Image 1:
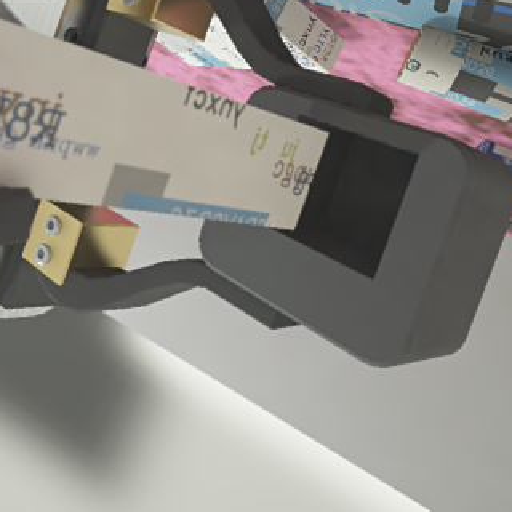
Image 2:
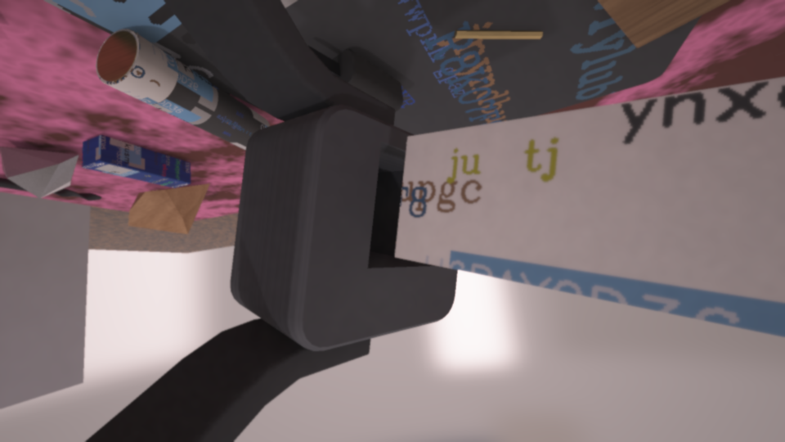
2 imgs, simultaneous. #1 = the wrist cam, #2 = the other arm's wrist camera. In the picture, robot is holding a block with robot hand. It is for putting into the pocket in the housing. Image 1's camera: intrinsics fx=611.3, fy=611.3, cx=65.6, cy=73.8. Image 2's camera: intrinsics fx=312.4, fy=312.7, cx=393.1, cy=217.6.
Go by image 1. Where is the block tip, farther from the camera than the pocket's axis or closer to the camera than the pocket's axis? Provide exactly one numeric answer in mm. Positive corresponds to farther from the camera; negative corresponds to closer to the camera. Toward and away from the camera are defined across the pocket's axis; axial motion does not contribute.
7.4

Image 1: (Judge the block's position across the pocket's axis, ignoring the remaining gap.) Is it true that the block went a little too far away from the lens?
Yes

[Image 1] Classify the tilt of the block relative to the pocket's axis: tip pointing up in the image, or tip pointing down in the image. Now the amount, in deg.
0.0°
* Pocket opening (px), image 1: (333, 190)
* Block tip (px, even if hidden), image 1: (269, 163)
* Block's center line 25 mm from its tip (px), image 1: (183, 142)
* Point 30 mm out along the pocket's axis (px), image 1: (241, 170)
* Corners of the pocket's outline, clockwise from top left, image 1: (299, 113), (420, 152), (373, 280), (259, 223)
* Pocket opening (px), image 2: (415, 211)
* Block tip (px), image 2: (434, 203)
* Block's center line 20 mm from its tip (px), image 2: (569, 209)
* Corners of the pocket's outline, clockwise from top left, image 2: (381, 141), (451, 167), (441, 265), (367, 268)
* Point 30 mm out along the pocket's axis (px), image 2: (581, 221)
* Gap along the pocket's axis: 10.3 mm
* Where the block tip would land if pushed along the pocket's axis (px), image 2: (389, 202)
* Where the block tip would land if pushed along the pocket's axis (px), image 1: (297, 170)

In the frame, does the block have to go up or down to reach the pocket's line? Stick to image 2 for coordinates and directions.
It has to go down in the frame.

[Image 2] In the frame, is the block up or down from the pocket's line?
It's up from the line in the frame.
